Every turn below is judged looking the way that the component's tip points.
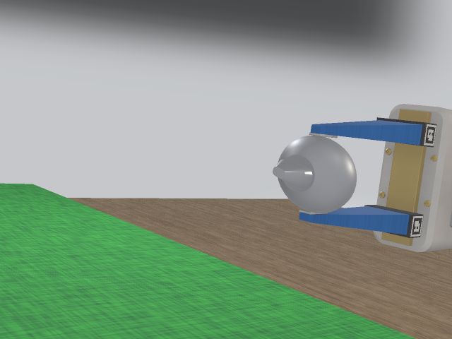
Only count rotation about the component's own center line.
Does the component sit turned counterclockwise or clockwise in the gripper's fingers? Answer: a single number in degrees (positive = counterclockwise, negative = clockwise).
15

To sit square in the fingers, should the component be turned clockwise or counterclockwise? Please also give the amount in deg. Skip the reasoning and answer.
15° clockwise
